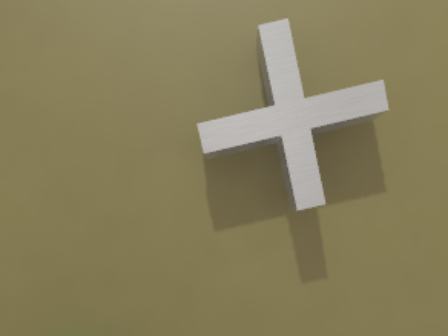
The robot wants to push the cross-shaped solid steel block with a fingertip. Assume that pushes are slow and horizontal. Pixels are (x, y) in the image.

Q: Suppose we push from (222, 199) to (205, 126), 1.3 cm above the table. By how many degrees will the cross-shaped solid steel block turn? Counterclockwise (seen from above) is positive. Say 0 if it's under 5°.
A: -25
